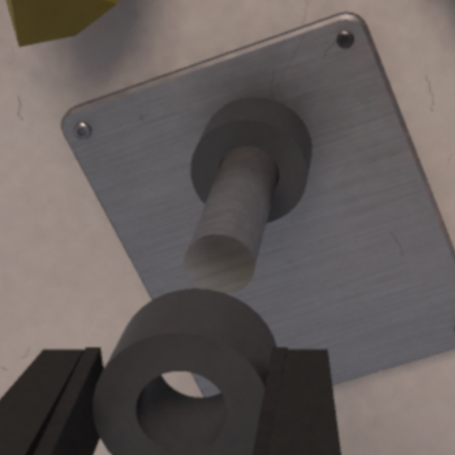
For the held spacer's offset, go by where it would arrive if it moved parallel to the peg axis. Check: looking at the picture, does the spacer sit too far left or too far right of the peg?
Too far right
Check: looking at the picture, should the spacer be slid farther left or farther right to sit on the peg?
Farther left
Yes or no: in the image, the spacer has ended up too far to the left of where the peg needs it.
No
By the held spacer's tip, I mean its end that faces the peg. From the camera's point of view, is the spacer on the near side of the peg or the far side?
The far side.
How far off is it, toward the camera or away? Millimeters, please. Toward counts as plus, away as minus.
-4.3 mm
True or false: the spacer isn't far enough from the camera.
False
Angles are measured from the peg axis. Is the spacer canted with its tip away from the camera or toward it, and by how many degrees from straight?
Tip away from the camera, 6°
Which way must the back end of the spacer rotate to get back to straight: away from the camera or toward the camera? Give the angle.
Away from the camera, 6°
